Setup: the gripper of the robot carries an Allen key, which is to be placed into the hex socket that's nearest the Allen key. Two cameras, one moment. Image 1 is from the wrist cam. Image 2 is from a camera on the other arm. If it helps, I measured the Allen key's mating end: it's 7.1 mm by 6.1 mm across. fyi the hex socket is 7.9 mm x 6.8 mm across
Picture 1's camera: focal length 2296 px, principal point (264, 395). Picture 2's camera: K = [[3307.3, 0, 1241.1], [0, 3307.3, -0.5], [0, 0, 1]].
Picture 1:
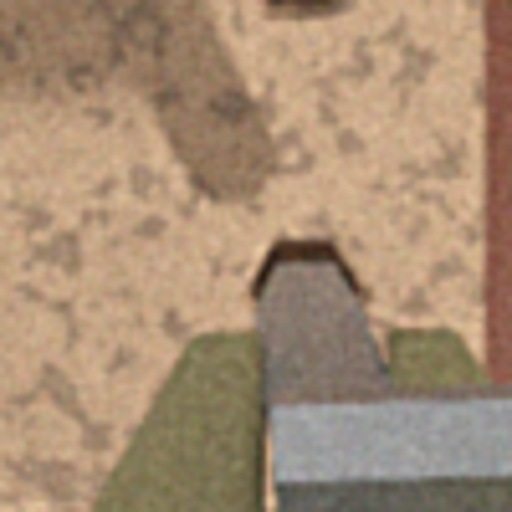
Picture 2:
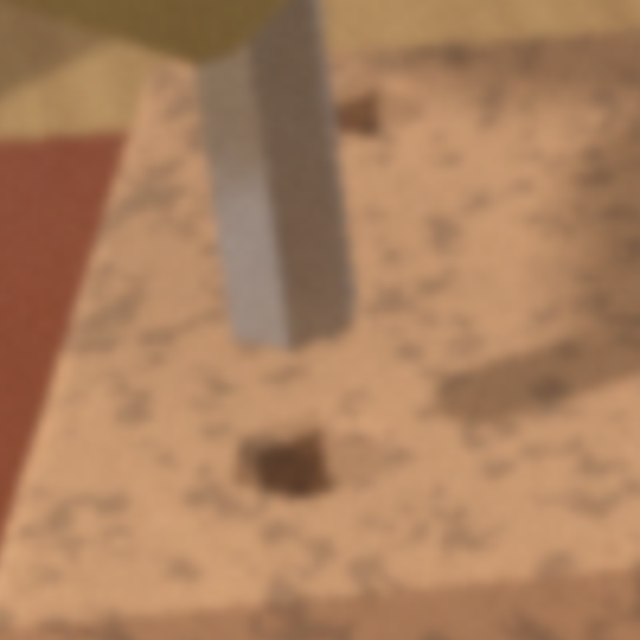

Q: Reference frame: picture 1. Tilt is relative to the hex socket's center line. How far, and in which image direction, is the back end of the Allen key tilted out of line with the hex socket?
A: 2° to the right
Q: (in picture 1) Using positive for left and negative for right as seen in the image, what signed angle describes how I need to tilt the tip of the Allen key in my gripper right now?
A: -2°
